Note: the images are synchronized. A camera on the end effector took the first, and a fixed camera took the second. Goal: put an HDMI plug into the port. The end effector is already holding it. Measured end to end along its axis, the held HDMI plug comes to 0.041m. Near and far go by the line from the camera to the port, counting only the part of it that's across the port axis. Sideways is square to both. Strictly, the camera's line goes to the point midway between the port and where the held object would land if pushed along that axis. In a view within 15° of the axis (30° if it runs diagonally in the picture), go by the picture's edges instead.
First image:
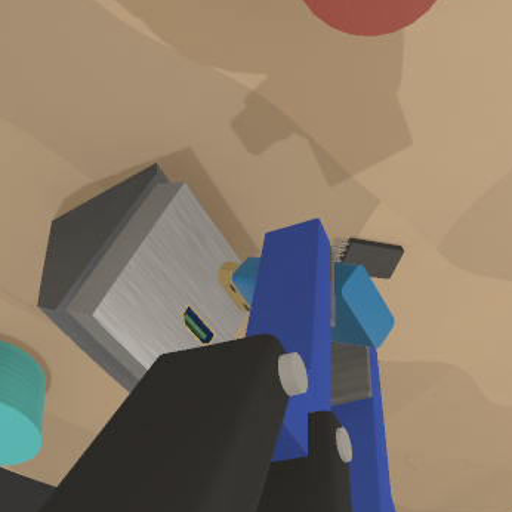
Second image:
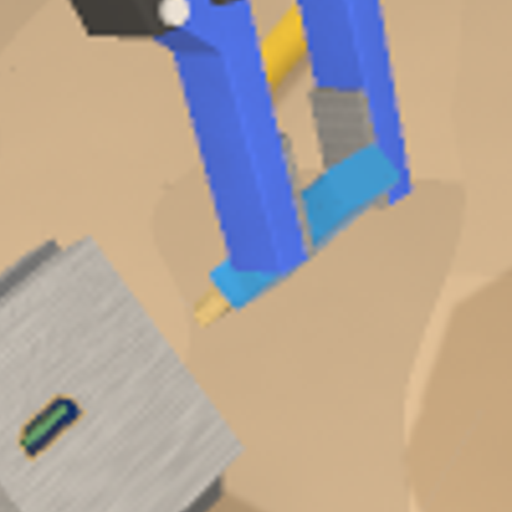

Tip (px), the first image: (234, 289)
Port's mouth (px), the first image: (197, 327)
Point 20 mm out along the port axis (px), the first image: (252, 335)
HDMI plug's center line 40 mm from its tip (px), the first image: (364, 307)
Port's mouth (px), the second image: (48, 424)
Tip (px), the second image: (217, 303)
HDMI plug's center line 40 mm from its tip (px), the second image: (358, 179)
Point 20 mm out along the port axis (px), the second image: (116, 391)
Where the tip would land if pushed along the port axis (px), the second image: (120, 352)
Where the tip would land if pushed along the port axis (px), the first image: (153, 281)

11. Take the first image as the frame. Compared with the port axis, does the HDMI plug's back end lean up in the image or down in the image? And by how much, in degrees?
Down, 3°

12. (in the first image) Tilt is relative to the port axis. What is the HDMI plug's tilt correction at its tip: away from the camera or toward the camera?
The tip needs 13° toward the camera.

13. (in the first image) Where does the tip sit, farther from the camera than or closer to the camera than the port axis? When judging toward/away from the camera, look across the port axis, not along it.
Closer

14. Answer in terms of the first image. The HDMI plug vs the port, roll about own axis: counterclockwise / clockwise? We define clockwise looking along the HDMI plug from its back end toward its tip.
Clockwise

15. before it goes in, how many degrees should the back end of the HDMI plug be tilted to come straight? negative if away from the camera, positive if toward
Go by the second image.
+7°

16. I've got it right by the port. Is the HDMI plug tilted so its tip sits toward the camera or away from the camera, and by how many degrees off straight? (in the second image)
Tip toward the camera, 7°

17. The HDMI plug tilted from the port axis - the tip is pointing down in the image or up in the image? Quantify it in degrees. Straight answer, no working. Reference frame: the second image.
Down, 11°
